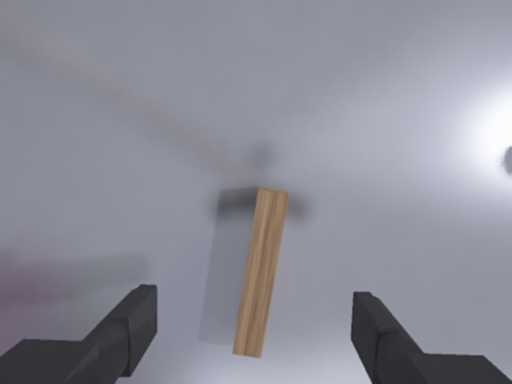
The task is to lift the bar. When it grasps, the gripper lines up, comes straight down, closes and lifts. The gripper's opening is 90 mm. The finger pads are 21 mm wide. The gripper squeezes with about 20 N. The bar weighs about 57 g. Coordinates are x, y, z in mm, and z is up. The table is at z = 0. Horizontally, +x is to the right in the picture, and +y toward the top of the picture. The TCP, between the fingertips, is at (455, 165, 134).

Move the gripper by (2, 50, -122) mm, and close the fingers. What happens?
It's held firmly, and lifts cleanly.
